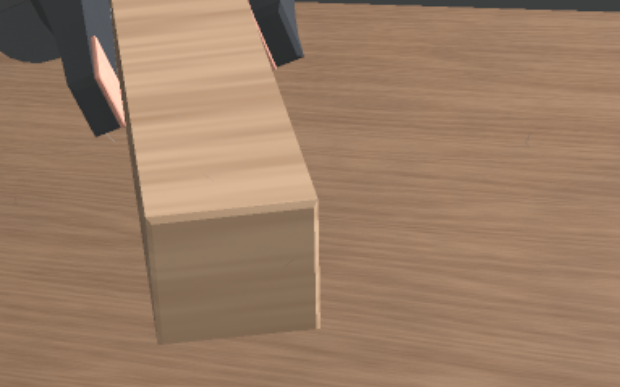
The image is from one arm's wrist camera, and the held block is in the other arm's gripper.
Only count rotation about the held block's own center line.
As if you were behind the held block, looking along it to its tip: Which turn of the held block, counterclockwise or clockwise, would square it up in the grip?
clockwise
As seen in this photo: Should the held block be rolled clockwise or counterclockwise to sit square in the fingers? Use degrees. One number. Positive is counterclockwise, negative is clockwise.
18
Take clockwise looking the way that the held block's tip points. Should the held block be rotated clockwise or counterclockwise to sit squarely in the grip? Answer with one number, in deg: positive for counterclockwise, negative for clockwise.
-18
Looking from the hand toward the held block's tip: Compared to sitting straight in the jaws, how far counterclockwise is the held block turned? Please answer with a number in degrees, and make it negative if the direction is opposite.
18
